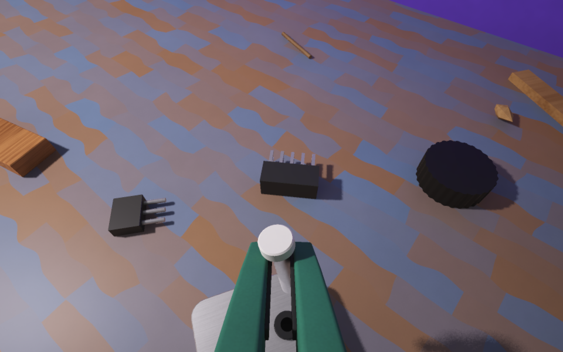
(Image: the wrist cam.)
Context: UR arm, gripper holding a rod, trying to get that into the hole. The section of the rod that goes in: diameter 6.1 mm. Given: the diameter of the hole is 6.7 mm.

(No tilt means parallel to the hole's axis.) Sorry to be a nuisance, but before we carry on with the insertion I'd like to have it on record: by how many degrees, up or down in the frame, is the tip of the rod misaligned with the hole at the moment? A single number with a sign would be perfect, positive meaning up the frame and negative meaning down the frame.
-8°

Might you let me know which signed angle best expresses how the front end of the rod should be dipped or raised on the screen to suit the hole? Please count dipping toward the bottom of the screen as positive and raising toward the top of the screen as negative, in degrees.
-8°

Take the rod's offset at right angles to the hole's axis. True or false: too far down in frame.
False

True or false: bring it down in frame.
True

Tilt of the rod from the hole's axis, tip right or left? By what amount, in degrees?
Right, 9 deg
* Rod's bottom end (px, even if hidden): (289, 286)
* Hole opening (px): (287, 324)
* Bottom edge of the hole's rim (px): (287, 331)
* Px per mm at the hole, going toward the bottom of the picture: 2.2
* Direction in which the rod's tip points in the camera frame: [0.14, 0.70, 0.70]
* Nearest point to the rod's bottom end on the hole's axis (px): (289, 303)
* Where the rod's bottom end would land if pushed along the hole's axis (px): (287, 310)
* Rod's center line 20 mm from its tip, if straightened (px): (290, 269)
